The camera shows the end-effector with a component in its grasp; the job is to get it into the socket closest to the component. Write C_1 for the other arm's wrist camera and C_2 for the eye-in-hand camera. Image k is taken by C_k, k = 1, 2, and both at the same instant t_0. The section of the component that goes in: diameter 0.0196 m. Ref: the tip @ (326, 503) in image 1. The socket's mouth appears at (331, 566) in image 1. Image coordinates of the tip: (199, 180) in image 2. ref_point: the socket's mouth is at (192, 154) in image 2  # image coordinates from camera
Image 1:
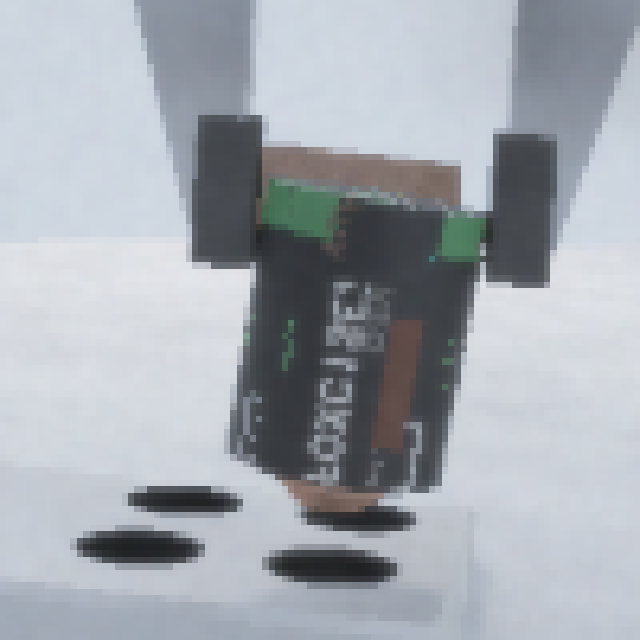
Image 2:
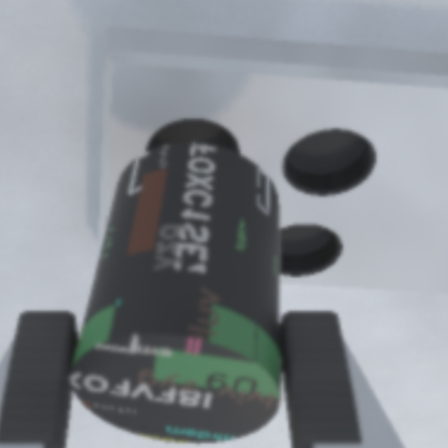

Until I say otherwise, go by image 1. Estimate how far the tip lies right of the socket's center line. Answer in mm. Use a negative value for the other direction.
-1.3
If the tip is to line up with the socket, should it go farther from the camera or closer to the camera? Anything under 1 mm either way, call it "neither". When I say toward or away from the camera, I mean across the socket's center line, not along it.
Farther
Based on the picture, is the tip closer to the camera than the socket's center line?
Yes
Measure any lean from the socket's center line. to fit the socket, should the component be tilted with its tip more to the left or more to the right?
right
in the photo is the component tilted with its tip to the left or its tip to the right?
left
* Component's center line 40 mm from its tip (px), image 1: (369, 252)
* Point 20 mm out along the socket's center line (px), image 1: (338, 444)
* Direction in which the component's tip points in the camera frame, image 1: [-0.16, 0.95, 0.26]
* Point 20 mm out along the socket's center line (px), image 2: (194, 219)
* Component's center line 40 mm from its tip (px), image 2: (179, 346)
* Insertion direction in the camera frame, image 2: [0.00, -0.64, 0.77]
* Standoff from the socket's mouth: 10.9 mm
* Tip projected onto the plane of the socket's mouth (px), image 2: (198, 146)
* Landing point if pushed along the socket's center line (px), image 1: (322, 569)
